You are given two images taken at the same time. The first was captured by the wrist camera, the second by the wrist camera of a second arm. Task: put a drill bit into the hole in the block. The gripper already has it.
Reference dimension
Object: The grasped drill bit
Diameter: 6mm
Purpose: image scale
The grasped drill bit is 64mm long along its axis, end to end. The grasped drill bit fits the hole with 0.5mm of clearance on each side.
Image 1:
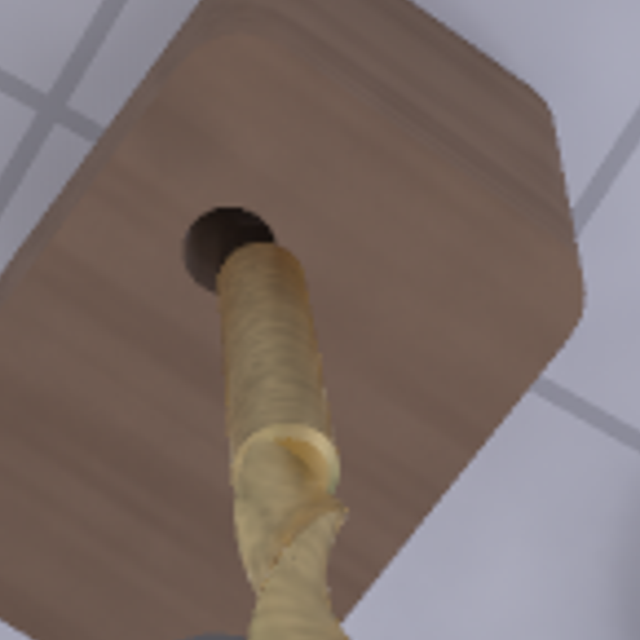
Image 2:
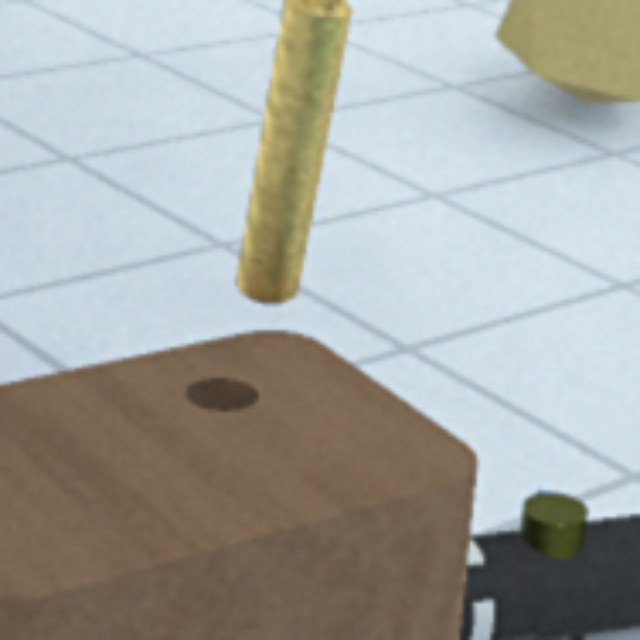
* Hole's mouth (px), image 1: [230, 251]
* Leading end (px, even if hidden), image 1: [261, 280]
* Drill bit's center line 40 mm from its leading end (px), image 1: [299, 582]
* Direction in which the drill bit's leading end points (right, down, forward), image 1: [-0.15, -0.24, 0.96]
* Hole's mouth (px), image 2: [221, 394]
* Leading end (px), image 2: [265, 292]
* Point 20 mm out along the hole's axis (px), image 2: [229, 197]
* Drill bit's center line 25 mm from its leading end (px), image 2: [311, 40]
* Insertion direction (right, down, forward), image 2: [-0.08, 0.88, 0.47]
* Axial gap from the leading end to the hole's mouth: 10.6 mm
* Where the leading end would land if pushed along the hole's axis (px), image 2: [260, 394]
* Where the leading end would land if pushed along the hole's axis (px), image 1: [273, 229]

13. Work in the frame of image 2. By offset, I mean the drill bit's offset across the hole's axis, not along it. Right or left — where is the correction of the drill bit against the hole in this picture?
Left

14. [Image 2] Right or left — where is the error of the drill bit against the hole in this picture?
Right

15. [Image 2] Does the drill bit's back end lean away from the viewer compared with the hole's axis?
No

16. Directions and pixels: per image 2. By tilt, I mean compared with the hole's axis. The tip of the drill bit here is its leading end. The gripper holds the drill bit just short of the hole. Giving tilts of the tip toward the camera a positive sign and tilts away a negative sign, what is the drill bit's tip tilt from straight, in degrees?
-4°

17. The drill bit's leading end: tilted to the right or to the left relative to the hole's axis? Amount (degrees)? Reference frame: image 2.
Left, 7°
